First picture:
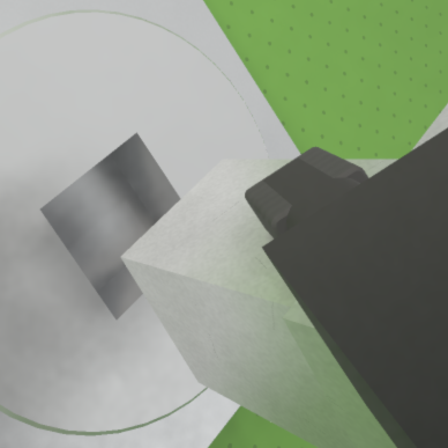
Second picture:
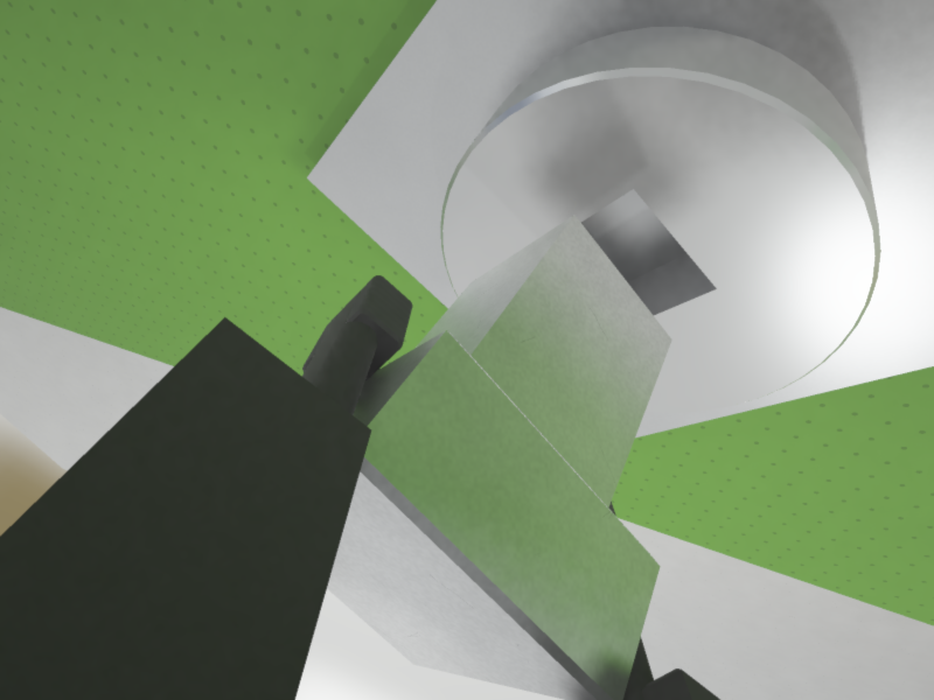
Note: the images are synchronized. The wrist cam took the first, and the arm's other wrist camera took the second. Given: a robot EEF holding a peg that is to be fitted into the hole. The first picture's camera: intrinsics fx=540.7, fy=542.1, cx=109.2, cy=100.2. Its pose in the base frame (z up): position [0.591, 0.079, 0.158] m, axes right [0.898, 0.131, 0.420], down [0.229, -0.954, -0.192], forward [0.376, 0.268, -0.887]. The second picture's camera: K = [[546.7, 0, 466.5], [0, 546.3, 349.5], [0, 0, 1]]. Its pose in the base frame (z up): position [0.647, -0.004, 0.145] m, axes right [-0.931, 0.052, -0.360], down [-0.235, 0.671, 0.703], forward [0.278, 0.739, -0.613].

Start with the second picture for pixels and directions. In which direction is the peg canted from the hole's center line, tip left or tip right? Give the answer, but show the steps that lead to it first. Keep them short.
Tip at [564, 309]
50 mm back along its center line: [454, 486]
If it were straight, that would be at [487, 510]
The difference has a component of 37.7 px left
At about 6.17 px/mm, that's 37.7 / 6.17 = 6.1 mm
Its tail end leans asin(6.1 / 50) = 7° that way, so its tip points right
So: Right

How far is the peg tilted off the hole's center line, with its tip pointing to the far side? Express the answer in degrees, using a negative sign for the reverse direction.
3

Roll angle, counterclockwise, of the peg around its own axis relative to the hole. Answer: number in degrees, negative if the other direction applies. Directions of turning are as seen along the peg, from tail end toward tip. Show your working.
Across its tip, its midline runs from [517, 252] to [608, 362]
Matched to the hole, that would run from [517, 252] to [608, 363]
So it's rolled about 0°
So: 0

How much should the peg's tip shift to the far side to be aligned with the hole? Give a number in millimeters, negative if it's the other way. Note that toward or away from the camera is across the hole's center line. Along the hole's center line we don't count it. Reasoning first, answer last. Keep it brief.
The second picture: tip at [564, 309], hole at [618, 271]
The first picture: tip at [210, 266], hole at [127, 222]
Let g be the gap along the axis, d the offset away from the second picture's camera, and s the offset to the right in the second picture
s ≈ -9.1 mm
In the second picture it looks 10.9 mm out along the axis: 0.63 g + 0.78 d + 0.04 s = 10.9
In the first picture it looks 9.0 mm across the axis (down is positive): -0.97 d - 0.26 s = 9.0
Solving: g = 26.3 mm, d = -6.8 mm
So: 6.8

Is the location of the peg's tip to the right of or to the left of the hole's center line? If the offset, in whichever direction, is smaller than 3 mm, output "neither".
Left

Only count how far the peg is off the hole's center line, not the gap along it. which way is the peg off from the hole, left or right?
left
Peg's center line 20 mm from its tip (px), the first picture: [284, 284]
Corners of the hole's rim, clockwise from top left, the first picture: [39, 209], [136, 132], [203, 233], [116, 320]
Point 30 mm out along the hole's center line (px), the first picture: [192, 223]
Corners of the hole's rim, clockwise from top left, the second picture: [529, 254], [633, 188], [716, 288], [607, 335]
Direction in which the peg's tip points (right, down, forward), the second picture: [0.47, -0.62, 0.63]
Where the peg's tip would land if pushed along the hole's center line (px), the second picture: [590, 239]
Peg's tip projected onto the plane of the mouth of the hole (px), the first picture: [151, 258]
